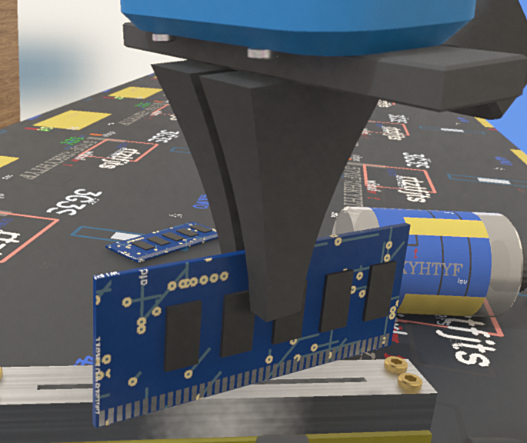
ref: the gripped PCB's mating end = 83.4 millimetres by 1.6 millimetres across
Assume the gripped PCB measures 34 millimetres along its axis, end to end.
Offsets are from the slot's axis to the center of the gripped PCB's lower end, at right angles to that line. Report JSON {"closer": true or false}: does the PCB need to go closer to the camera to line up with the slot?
{"closer": false}
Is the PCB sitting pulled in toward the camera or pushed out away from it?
Pulled in toward the camera, 8 mm.
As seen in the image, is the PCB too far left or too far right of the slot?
Too far right
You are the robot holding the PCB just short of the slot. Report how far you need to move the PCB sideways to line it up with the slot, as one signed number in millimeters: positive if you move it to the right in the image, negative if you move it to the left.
-13 mm
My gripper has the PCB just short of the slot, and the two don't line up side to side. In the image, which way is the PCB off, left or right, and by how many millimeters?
Right, 13 mm
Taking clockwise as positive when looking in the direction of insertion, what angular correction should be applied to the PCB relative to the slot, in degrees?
22°
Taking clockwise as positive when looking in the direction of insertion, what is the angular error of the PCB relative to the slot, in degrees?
-22°
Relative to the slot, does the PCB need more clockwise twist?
Yes.
